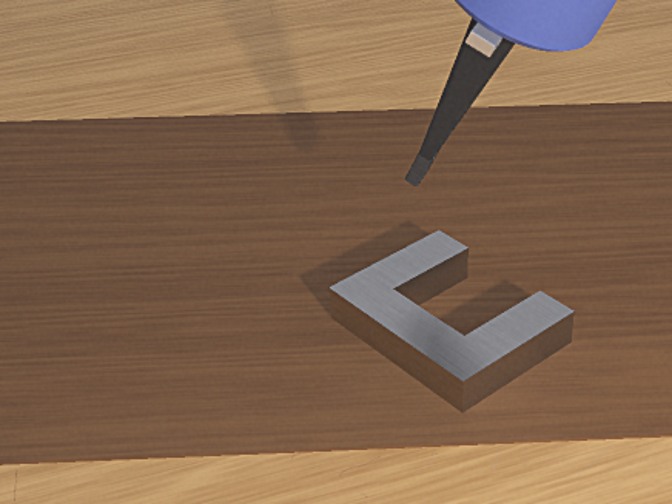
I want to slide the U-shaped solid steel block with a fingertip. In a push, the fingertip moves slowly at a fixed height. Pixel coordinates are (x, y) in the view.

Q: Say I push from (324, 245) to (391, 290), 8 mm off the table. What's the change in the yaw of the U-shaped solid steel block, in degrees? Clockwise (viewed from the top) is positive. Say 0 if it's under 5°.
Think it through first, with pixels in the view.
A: In the view, it goes mostly right.
The center of mass is at (440, 320).
The push's line passes through the center of mass.
Pushing right, through the center of mass, slides it with almost no turn.
Answer: 0
